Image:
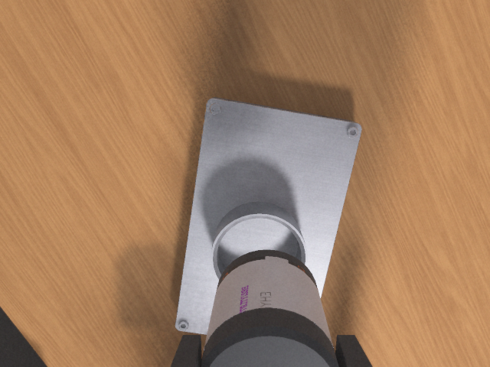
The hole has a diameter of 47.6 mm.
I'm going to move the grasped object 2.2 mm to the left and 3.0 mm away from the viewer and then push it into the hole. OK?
Not yet. Swing the grasped object's tail end 2° to the right, pivoting on its leading end. Then make that move, and push it straight in.

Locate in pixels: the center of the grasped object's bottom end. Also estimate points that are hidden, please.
(266, 293)

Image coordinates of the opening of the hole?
(259, 259)

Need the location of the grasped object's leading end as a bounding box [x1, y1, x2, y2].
[221, 252, 312, 333]

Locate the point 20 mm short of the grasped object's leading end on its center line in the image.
(267, 320)

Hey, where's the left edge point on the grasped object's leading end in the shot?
(221, 296)

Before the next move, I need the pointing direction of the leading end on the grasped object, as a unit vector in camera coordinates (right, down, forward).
[0.04, -0.26, 0.97]

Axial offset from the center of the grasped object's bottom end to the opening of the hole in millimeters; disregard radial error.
41.5 mm

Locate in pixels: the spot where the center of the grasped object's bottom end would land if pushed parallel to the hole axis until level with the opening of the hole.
(262, 254)

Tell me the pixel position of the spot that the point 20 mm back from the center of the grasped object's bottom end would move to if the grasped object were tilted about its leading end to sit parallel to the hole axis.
(269, 320)

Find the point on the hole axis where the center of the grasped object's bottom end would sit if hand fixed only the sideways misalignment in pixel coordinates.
(262, 300)
